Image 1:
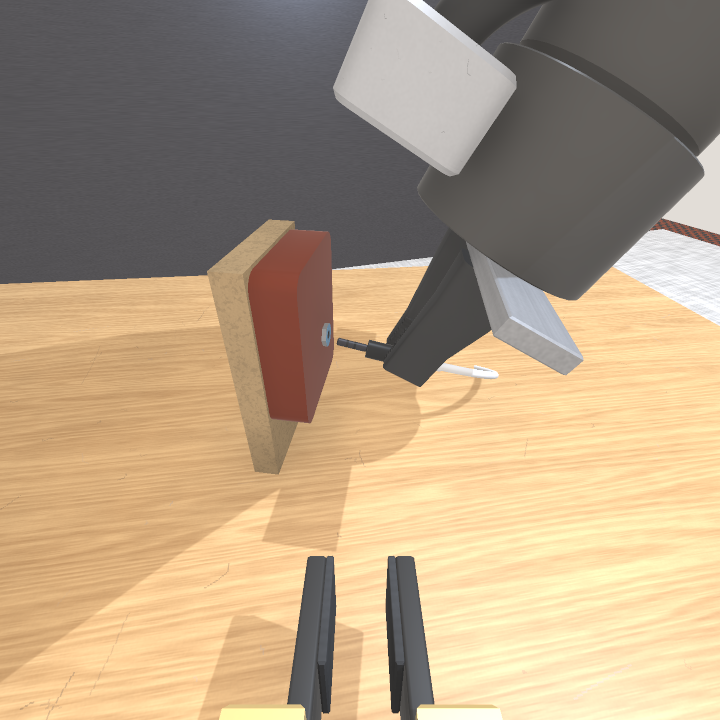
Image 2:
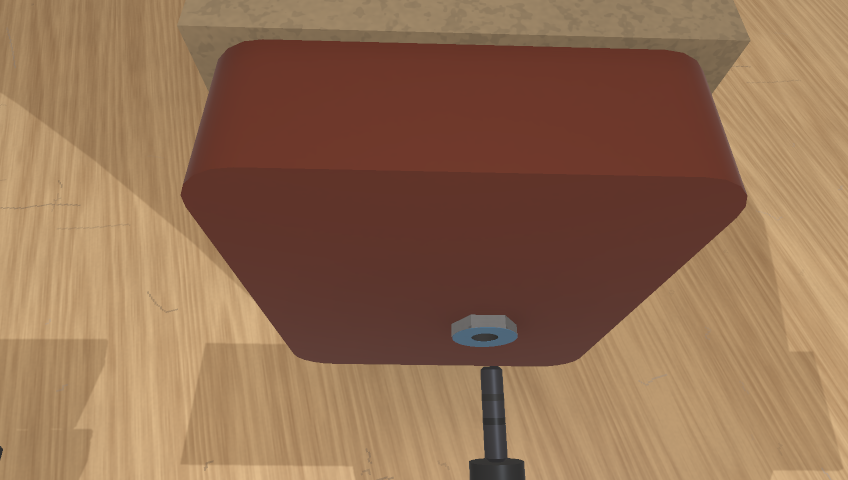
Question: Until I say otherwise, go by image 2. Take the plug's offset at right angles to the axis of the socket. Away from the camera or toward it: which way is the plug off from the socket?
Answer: away
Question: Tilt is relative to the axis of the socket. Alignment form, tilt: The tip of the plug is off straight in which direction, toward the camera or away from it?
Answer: The tip is off straight by 12° toward the camera.
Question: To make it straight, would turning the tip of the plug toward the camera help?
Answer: No
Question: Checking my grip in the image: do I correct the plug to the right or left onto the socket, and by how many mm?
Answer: Left, 1 mm
